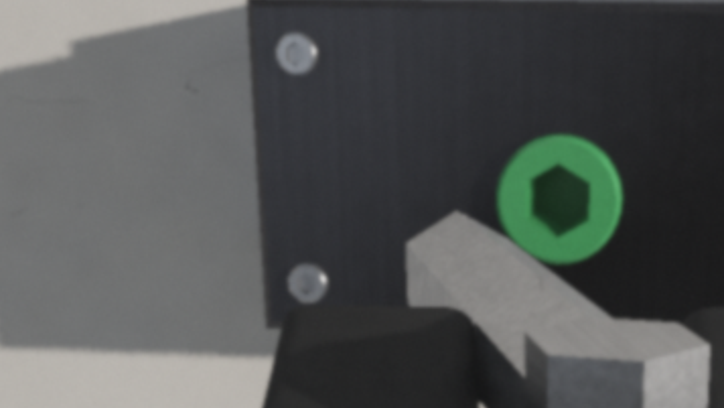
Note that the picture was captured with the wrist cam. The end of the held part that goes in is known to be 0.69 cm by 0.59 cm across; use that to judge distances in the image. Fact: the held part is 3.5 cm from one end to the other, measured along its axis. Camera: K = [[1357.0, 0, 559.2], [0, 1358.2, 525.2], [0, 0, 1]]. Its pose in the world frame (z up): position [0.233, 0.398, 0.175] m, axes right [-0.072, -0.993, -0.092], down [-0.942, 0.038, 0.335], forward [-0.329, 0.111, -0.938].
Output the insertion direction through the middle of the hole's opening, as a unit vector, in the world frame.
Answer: [0.00, 0.00, -1.00]

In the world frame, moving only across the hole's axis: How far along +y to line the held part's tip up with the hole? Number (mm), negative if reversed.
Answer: 0.3

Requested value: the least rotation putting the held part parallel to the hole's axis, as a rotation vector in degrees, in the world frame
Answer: [-20, 3, 0]

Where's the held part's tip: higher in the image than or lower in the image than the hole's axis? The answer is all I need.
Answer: Higher

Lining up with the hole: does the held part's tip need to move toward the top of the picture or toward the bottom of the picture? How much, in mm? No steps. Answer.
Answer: 3.0 mm down

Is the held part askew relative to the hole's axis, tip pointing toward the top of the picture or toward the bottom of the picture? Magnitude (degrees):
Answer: 2° up

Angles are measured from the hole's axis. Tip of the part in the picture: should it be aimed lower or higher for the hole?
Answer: lower

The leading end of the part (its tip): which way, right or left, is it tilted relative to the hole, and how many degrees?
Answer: Left, 20°

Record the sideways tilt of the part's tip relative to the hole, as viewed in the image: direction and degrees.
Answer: Left, 20°

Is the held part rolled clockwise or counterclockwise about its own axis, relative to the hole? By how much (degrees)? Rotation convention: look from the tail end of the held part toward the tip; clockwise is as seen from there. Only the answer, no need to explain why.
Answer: 1° counterclockwise

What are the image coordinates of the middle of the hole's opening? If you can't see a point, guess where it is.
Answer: (557, 201)

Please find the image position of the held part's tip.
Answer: (456, 269)

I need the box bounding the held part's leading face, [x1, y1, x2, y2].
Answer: [412, 221, 500, 317]

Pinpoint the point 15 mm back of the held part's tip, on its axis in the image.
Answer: (513, 327)

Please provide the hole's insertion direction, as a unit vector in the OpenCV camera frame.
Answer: [0.09, -0.33, 0.94]

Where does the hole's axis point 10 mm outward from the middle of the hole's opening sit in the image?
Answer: (548, 212)

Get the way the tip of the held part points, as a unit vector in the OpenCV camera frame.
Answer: [-0.25, -0.35, 0.90]

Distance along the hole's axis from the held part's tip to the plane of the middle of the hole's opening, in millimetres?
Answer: Can't tell exactly from nearly end-on: about 57 to 72 mm. A look from the side would settle it.

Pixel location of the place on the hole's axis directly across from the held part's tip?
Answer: (456, 321)

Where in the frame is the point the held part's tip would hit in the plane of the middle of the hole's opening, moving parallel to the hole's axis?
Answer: (558, 170)

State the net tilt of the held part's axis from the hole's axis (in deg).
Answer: 20
